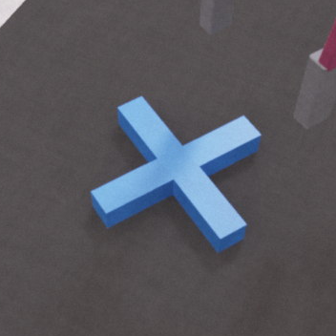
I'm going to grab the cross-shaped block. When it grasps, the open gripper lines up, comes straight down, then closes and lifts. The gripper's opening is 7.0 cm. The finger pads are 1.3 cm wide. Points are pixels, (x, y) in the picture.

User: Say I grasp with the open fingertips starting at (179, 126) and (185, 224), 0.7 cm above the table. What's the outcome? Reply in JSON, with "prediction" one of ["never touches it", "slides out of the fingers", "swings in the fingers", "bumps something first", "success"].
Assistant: {"prediction": "success"}
